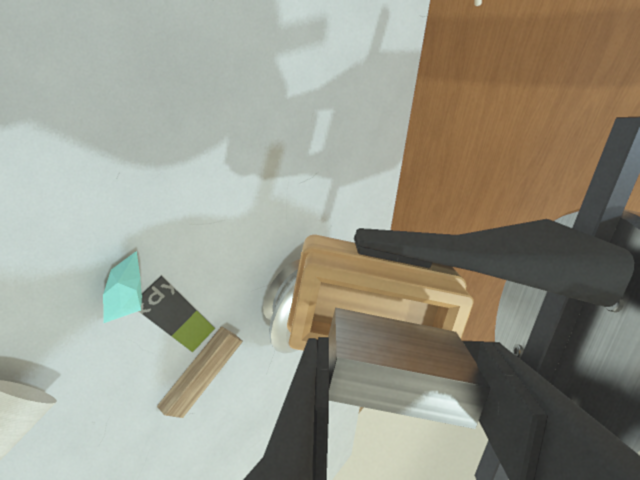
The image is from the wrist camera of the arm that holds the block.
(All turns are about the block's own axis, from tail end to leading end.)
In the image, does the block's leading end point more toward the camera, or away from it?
away

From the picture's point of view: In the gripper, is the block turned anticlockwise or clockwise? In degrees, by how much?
clockwise, 10 degrees
